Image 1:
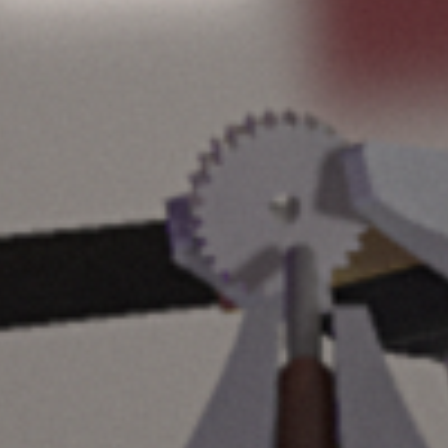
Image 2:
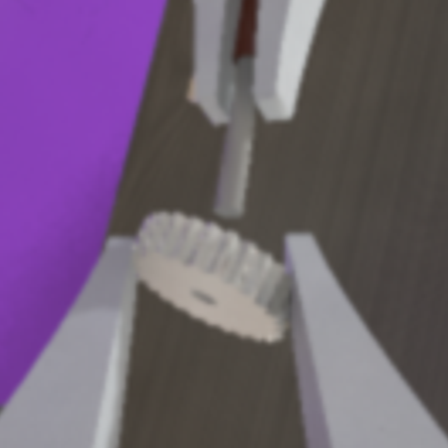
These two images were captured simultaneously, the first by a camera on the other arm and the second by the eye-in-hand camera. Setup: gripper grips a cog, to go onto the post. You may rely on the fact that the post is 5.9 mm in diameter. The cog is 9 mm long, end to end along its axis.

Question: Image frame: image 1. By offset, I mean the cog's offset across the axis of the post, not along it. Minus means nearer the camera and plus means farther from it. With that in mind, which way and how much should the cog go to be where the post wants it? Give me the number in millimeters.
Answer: +6.1 mm
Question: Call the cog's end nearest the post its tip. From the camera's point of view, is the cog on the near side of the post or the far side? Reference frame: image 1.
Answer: The near side.
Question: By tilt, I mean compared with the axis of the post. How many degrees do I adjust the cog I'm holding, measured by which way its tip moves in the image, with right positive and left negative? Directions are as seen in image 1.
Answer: -15°
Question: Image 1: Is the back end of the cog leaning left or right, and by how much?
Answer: Left, 15°
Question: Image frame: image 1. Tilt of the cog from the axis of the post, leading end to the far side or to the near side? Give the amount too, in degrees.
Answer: 6° to the near side
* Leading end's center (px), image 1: (285, 209)
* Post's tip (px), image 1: (300, 257)
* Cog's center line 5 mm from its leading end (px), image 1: (278, 200)
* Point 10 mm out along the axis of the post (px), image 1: (299, 232)
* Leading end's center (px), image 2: (220, 258)
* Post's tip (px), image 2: (227, 212)
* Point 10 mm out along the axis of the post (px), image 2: (220, 259)
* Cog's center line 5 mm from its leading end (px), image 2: (210, 280)
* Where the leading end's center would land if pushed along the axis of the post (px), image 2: (225, 223)
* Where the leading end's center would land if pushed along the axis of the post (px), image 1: (285, 228)
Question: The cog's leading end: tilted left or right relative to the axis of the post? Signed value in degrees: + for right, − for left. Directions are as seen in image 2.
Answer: 16
